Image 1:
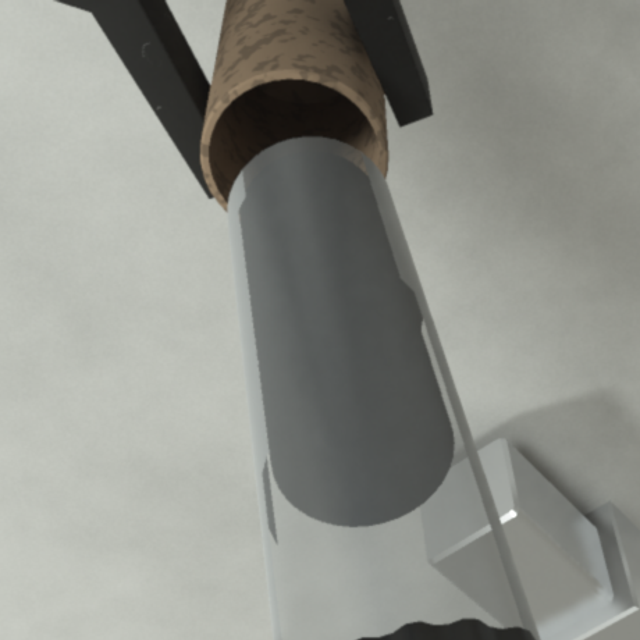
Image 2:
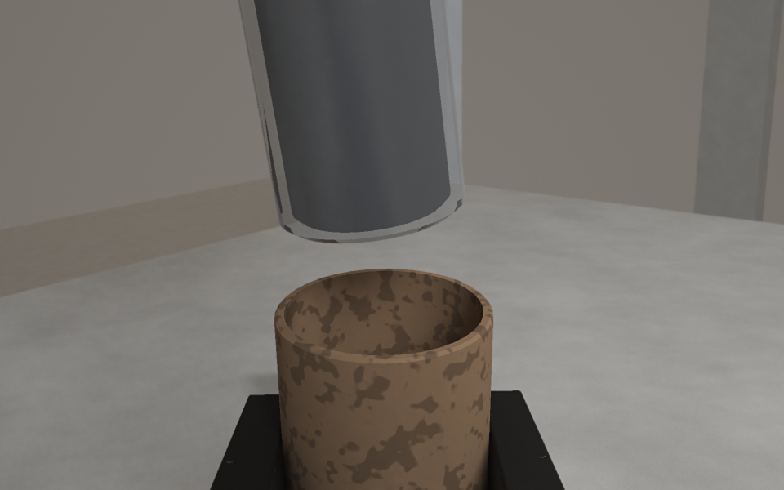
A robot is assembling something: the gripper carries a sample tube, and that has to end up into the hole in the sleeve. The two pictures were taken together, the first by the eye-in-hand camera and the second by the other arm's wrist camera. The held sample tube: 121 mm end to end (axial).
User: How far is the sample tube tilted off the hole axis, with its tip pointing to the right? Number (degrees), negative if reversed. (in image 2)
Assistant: 7
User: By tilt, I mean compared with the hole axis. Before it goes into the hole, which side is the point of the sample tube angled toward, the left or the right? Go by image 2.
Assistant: It's angled toward the right.
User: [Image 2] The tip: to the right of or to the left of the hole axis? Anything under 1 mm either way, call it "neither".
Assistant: left
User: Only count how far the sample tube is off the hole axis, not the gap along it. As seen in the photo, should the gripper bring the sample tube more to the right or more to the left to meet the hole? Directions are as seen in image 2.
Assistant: It should bring it more to the right.
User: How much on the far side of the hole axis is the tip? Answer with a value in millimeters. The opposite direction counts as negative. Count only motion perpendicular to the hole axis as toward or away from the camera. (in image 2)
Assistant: 3.5
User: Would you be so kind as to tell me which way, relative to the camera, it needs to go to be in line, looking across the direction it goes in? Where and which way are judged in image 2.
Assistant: Toward the camera
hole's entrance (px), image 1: (295, 159)
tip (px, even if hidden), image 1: (310, 211)
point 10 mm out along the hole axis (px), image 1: (293, 187)
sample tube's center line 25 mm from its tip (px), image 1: (326, 287)
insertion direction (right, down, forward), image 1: [-0.09, -0.58, 0.81]
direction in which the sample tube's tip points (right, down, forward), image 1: [-0.20, -0.54, 0.82]
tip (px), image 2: (372, 212)
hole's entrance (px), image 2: (383, 308)
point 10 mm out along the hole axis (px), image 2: (382, 240)
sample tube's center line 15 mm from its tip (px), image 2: (357, 104)
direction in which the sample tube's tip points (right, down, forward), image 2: [0.13, 0.93, 0.35]
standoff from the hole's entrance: 12.8 mm
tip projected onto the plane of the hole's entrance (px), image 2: (374, 298)
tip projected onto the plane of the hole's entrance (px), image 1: (311, 174)
